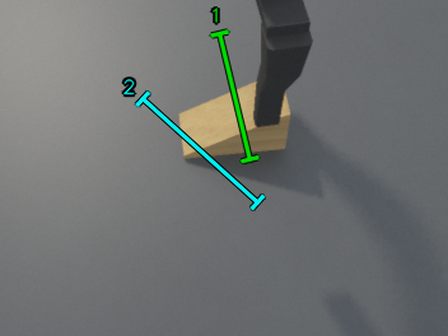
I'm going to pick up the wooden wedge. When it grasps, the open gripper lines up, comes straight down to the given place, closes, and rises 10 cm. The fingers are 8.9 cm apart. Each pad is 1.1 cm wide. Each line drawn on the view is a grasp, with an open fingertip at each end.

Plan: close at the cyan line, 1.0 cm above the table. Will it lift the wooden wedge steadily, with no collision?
No.
